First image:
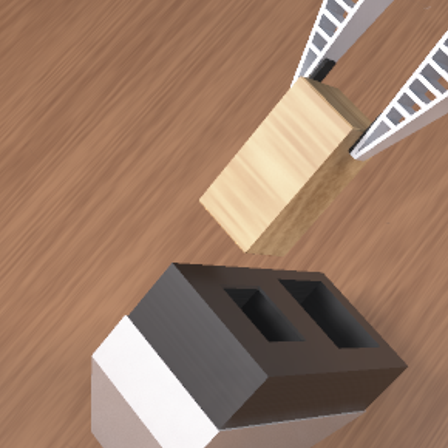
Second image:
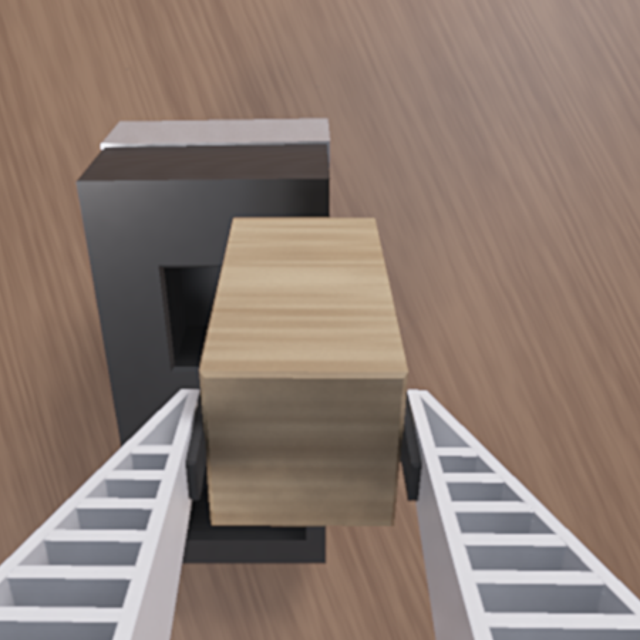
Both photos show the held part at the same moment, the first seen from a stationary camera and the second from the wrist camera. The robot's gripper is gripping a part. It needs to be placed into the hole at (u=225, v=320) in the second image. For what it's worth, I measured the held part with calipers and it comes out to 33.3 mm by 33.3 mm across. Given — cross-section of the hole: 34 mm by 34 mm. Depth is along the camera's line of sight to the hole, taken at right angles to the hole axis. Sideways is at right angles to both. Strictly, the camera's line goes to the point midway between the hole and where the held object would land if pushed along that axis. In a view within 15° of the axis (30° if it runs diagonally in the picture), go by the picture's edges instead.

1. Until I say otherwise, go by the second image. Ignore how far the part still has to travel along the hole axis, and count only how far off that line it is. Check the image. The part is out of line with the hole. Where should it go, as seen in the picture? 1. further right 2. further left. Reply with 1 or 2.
2

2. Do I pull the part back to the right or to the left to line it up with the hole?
left

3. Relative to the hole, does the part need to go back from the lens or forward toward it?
Back from the lens, 29.1 mm.

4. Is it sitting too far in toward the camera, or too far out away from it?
Too far in toward the camera

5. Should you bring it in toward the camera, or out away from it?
Out away from it
